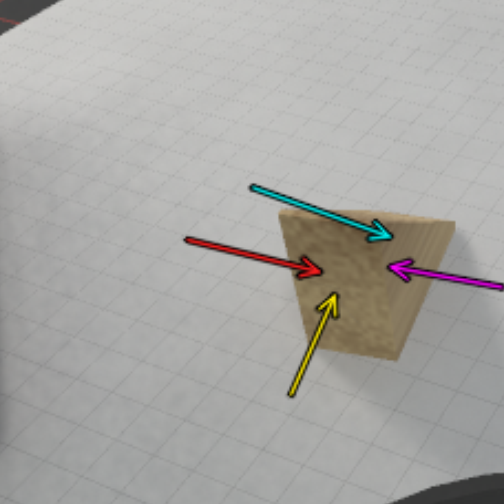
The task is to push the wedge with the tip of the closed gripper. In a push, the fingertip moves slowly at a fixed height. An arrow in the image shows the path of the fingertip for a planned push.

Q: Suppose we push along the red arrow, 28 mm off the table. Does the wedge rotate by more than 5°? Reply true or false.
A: true
